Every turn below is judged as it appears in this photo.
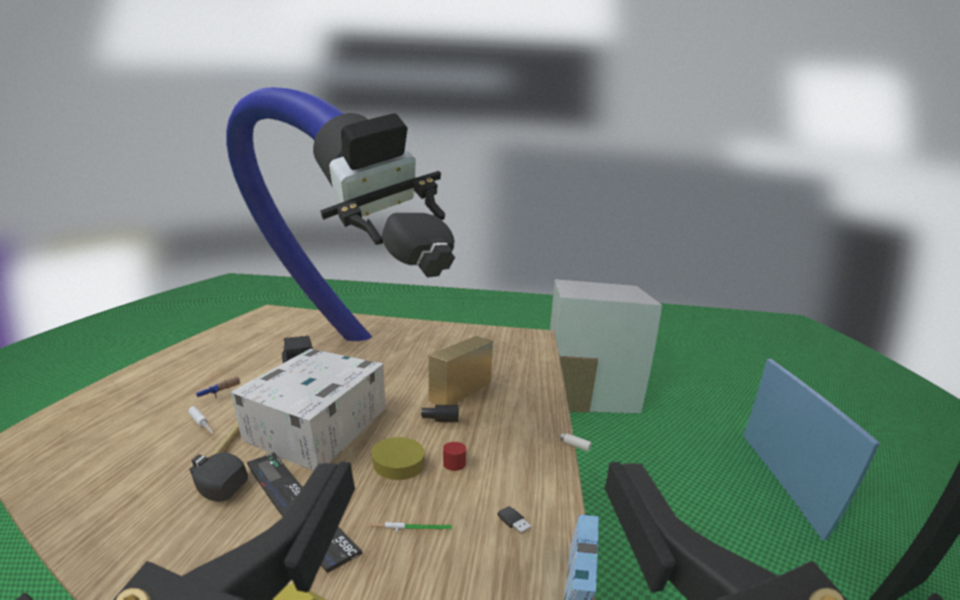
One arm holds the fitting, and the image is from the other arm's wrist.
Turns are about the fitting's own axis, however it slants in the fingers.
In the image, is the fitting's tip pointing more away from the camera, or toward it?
Toward
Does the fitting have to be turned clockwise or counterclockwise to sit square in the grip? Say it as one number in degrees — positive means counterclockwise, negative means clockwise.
+23.2
